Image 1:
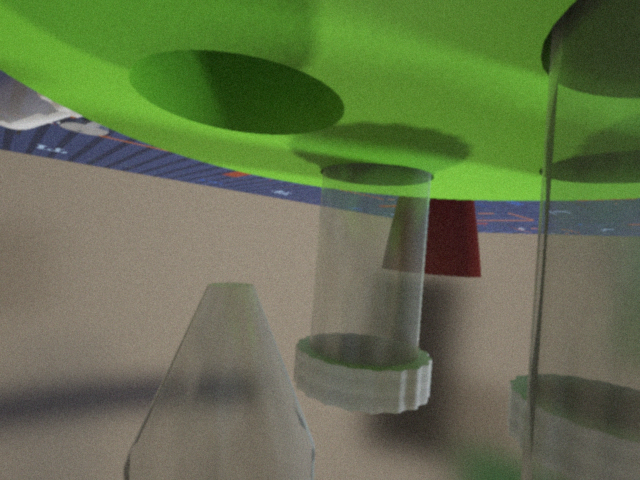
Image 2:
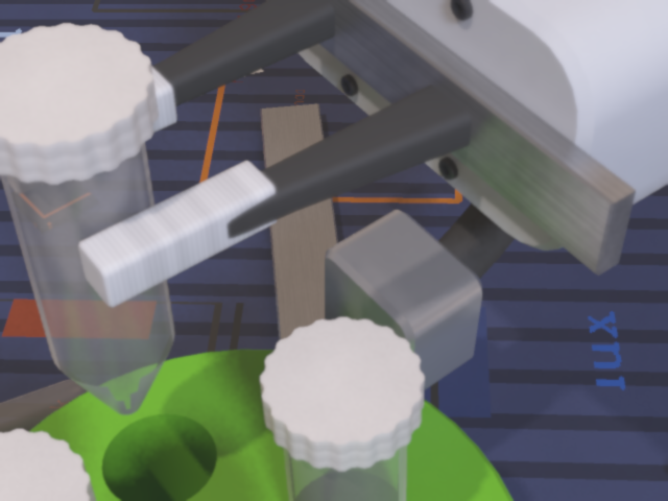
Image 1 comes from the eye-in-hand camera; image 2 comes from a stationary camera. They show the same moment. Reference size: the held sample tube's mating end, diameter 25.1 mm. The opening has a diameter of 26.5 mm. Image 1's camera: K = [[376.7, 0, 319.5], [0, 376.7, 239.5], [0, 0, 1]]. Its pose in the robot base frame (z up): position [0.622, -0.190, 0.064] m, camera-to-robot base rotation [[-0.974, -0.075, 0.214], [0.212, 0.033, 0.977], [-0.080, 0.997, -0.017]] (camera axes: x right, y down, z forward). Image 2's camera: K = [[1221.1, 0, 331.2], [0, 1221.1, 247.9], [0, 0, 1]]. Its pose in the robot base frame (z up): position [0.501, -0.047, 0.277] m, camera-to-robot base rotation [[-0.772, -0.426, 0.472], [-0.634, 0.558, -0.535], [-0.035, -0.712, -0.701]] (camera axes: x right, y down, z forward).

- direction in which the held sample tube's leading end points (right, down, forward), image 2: [0.01, 0.69, 0.73]
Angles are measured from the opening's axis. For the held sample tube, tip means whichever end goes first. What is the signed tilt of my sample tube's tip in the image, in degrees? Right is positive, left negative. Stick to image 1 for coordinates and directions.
-3°
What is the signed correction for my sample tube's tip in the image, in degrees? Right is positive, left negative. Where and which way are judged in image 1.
3°
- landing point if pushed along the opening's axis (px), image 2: (143, 468)
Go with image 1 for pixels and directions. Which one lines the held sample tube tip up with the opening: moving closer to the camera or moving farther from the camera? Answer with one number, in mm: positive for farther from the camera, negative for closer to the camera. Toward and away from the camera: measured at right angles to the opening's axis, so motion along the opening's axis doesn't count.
-4.2
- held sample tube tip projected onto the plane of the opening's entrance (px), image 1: (245, 114)
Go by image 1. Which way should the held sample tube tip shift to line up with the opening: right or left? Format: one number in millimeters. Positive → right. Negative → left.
-0.5
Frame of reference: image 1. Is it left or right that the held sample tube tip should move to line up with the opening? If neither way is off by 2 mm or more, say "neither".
neither
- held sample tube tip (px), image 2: (127, 403)
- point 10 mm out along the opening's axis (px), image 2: (153, 433)
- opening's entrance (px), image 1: (242, 103)
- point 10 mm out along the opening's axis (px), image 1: (236, 180)
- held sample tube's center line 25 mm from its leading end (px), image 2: (110, 329)
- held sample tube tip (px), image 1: (231, 284)
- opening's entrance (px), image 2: (159, 459)
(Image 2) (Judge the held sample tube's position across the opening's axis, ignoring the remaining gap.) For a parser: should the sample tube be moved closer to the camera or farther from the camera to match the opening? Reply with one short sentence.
It should be moved farther from the camera.
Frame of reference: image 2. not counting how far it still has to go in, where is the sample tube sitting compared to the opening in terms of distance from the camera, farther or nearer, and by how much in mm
nearer, 1.1 mm
